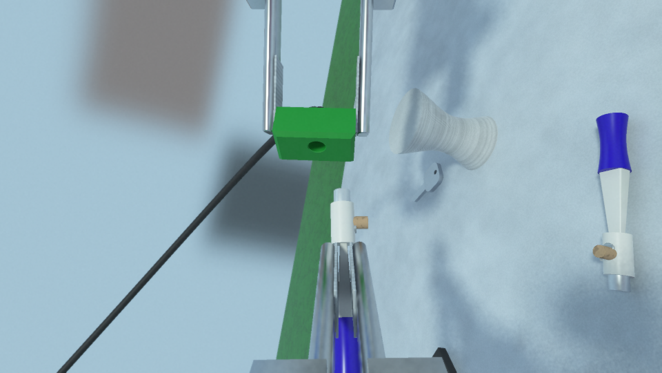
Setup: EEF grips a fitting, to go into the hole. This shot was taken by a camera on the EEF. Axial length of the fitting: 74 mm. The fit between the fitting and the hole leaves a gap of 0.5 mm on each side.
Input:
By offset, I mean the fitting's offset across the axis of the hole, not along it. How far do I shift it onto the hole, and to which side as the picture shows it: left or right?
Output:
12 mm to the left
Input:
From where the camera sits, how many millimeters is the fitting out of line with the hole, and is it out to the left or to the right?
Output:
12 mm, to the right
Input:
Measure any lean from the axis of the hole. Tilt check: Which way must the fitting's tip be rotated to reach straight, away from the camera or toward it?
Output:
The tip must be rotated 11.7° away from the camera.
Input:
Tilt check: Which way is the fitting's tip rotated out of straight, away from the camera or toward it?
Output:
The tip is rotated 11.7° toward the camera.
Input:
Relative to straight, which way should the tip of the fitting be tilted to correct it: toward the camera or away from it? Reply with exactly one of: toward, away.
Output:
away
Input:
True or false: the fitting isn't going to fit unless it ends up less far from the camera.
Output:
False
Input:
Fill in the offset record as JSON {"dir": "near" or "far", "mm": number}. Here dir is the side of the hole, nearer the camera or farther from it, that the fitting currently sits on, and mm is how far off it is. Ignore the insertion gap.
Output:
{"dir": "near", "mm": 3}
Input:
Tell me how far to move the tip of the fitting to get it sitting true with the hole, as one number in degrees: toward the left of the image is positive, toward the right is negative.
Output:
-4.6°
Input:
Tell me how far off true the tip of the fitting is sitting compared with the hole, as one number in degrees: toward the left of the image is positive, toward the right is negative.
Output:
4.6°
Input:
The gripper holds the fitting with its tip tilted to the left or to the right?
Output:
The tip is tilted to the left.
